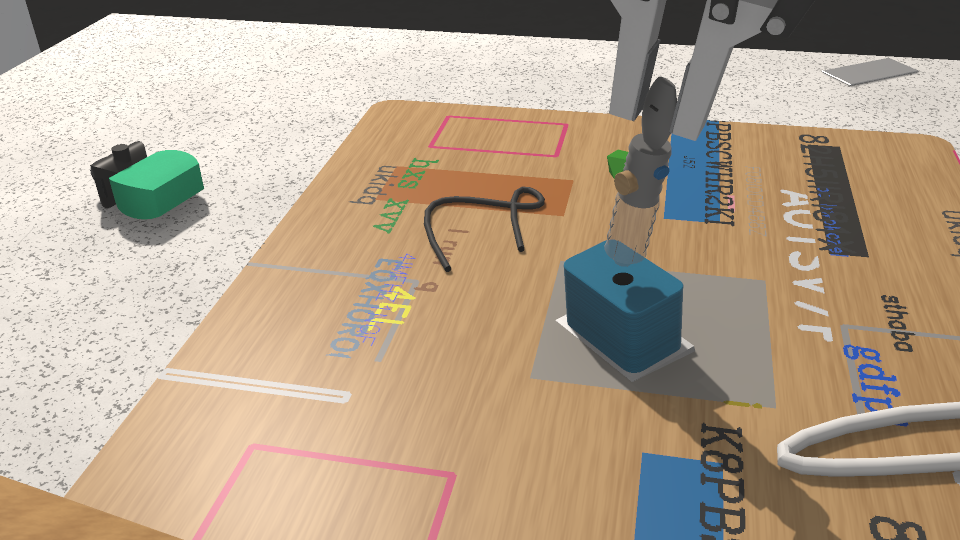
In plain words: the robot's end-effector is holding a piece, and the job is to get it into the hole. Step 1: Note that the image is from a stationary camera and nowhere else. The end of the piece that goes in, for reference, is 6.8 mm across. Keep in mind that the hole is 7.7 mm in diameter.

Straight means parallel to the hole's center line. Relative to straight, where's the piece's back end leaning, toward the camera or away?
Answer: It's leaning toward the camera.
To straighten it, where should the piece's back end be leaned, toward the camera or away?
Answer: It should be leaned away from the camera.
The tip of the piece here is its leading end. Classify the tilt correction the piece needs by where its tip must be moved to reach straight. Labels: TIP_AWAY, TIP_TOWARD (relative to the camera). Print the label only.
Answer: TIP_TOWARD
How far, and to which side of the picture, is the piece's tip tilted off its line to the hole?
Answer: 11° to the left
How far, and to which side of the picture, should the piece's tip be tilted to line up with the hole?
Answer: 11° to the right
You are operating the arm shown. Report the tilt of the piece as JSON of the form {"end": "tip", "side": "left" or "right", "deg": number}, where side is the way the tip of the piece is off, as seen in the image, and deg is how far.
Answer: {"end": "tip", "side": "left", "deg": 11}
